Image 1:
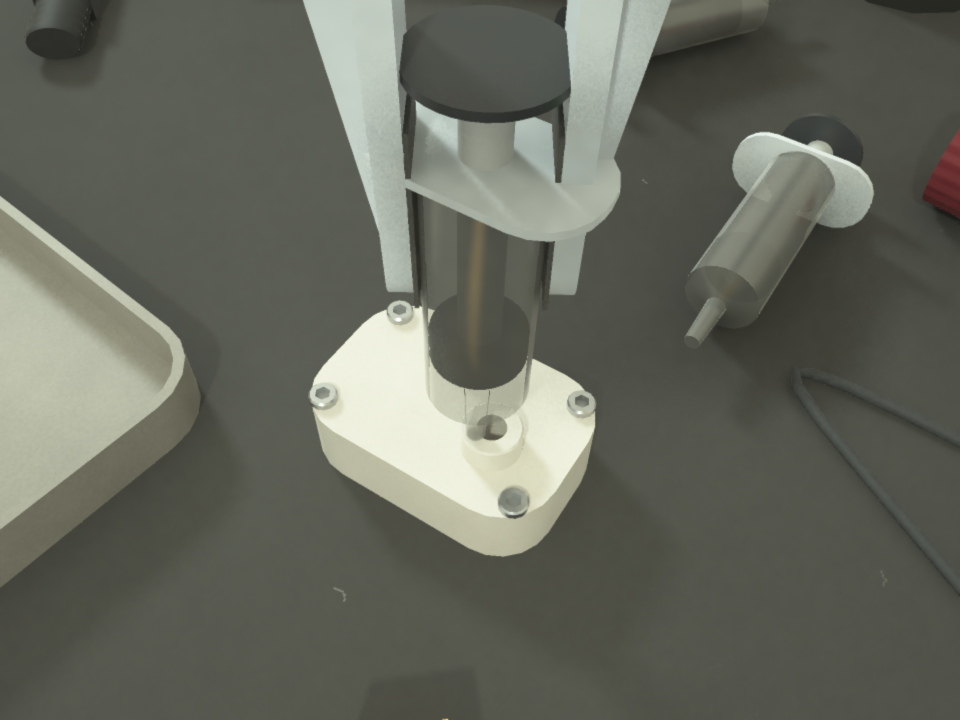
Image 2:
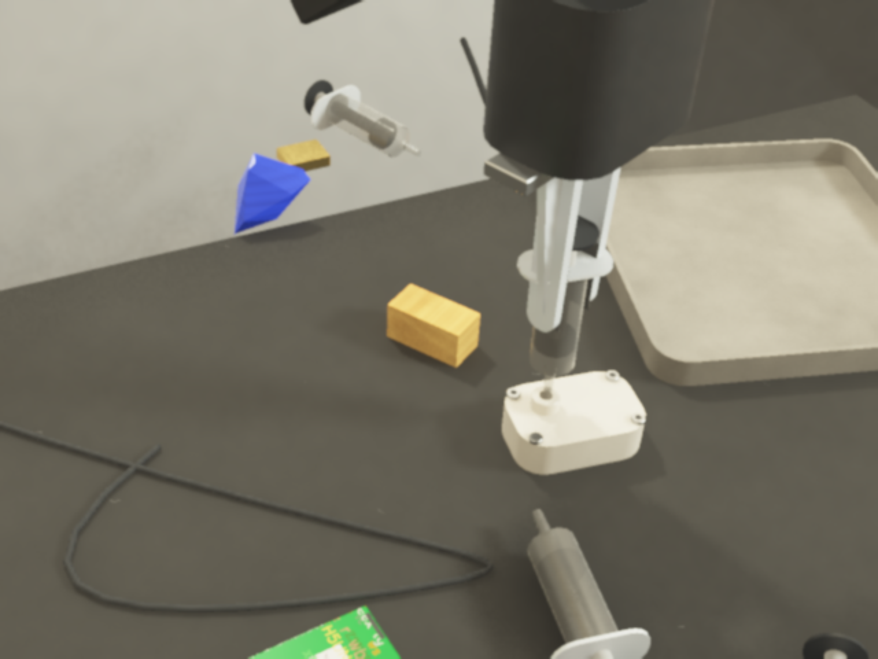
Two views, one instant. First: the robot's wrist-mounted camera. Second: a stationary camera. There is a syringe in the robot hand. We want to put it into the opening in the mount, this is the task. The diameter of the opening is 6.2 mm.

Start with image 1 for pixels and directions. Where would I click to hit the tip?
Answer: (475, 432)
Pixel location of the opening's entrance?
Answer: (491, 427)
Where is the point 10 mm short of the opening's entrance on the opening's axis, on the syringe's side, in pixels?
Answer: (493, 398)
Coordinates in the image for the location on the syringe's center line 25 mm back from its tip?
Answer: (478, 354)
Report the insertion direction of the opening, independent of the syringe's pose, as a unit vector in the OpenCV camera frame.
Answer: [-0.01, 0.62, 0.79]
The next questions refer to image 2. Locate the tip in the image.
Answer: (547, 389)
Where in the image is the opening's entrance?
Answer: (545, 395)
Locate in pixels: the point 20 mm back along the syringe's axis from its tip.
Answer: (552, 355)
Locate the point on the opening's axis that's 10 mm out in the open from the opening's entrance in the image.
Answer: (548, 378)
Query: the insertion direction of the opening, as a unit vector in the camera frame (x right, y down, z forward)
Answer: [-0.05, 0.77, 0.64]
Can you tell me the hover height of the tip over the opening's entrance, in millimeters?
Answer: 0.2
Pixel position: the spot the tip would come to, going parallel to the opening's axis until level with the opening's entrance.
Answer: (547, 390)
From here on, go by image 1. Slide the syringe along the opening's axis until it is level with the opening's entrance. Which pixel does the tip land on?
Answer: (475, 433)
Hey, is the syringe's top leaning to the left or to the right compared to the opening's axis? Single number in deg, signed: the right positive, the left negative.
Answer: +1
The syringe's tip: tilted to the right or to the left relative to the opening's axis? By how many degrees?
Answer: 1° left
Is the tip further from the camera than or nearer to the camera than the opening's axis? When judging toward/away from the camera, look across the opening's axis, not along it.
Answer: nearer
